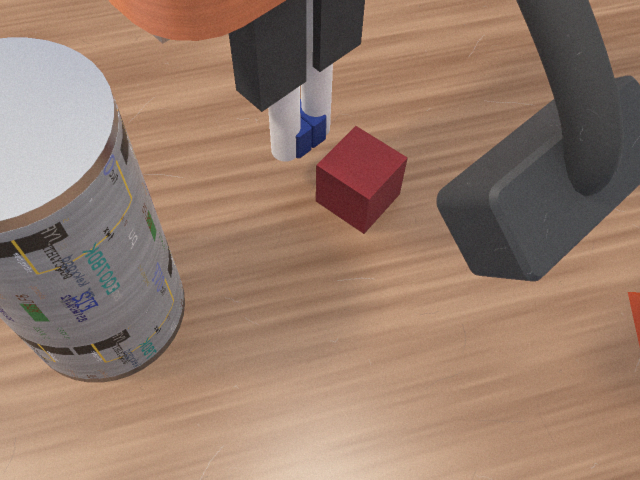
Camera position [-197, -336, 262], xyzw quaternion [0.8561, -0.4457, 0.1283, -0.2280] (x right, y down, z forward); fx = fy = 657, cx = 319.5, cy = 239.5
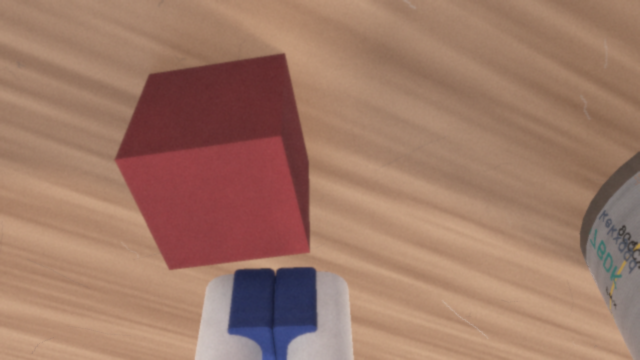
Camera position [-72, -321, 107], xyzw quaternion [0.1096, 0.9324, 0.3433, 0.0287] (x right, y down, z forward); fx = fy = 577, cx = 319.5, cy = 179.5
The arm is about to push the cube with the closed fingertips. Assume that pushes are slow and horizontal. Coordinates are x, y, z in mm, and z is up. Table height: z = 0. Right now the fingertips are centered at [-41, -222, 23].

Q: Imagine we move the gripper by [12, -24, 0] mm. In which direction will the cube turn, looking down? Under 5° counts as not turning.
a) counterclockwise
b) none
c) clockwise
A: c

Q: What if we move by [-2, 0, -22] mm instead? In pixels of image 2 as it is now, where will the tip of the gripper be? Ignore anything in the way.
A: [286, 221]

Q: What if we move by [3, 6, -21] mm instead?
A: [275, 241]
